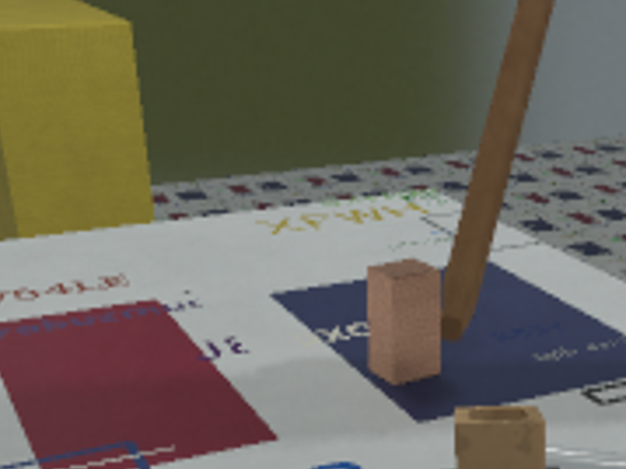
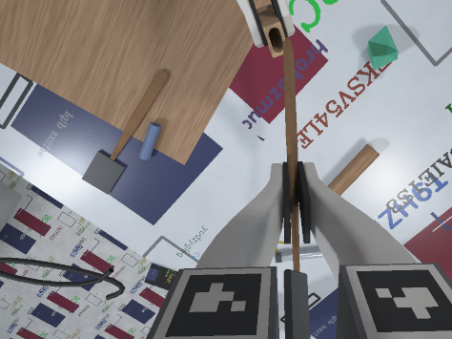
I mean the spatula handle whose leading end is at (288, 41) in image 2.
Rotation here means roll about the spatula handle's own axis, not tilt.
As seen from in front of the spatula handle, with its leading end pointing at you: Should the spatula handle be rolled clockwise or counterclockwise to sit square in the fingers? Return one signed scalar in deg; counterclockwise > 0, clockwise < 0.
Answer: 14

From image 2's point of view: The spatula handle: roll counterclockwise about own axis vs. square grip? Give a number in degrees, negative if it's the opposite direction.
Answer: 14

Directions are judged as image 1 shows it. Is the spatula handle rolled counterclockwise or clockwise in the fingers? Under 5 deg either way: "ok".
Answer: clockwise

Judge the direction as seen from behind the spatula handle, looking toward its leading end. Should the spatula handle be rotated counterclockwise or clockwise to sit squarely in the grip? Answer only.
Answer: clockwise
